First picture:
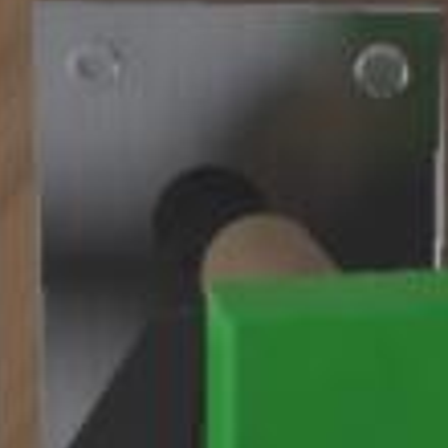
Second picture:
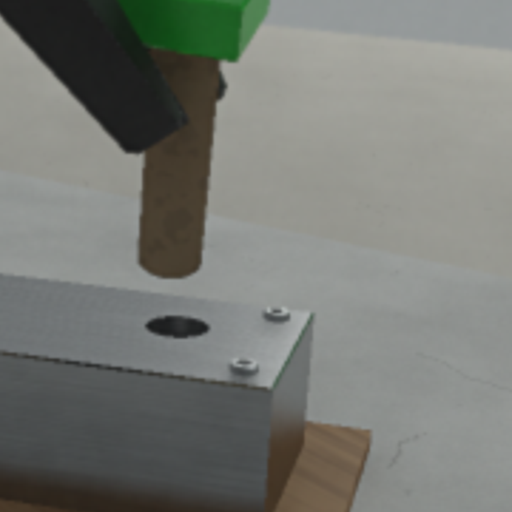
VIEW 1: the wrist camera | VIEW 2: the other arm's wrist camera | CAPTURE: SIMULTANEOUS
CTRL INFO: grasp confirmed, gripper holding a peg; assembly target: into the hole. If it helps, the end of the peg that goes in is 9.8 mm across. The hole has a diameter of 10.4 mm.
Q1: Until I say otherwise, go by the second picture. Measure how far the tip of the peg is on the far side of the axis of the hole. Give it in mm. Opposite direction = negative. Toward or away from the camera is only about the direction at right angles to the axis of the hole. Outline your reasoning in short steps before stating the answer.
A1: The second picture: tip at x=169, y=263, hole at x=177, y=326
The first picture: tip at x=260, y=272, hole at x=211, y=221
Let g be the gap along the axis, d the offset away from the second picture's camera, and s the offset to the right in the second picture
s ≈ -1.7 mm
In the second picture it looks 9.6 mm out along the axis: 0.94 g + 0.34 d = 9.6
In the first picture it looks 5.2 mm across the axis (right is positive): -0.83 d - 0.56 s = 5.2
Solving: g = 12.1 mm, d = -5.1 mm
Answer: -5.1
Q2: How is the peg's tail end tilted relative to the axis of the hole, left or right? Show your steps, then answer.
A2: Tip at x=169, y=263
30 mm back along its center line: x=183, y=81
If it were straight, that would be at x=176, y=64
The difference has a component of 7.5 px right
At about 7.05 px/mm, that's 7.5 / 7.05 = 1.1 mm
Its tail end leans asin(1.1 / 30) = 2° that way, so its tip points left
Answer: Right
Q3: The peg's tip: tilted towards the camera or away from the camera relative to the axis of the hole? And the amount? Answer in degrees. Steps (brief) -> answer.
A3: If it were straight, the peg would be seen about 73° from end-on
It's seen about 58° from end-on
Its tail end leans 73 - 58 = 15° towards the camera, so its tip points away from the camera
Answer: Away, 15°
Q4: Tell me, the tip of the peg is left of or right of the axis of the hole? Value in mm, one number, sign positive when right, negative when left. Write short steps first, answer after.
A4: Tip at x=169, y=263, hole at x=177, y=326
Gap along the axis ≈ 12.0 mm
Pushed straight in, it lands at x=166, y=337
Its miss has a component of 10.8 px left
Scale that way ≈ 6.32 px/mm
Offset = 10.8 / 6.32 = 1.7 mm
Answer: -1.7
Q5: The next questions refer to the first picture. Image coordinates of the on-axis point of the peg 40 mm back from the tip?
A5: x=369, y=435
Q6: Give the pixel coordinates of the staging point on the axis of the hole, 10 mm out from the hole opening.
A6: x=197, y=258
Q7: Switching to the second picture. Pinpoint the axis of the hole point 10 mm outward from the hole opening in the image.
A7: x=180, y=266
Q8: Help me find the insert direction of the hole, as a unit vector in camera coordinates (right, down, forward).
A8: [-0.05, 0.92, 0.39]
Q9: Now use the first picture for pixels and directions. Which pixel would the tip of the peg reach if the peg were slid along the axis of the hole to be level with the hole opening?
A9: x=272, y=226
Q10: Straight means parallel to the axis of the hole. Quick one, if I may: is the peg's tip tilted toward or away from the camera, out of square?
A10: Away
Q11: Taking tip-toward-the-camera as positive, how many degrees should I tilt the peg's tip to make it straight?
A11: 10 degrees
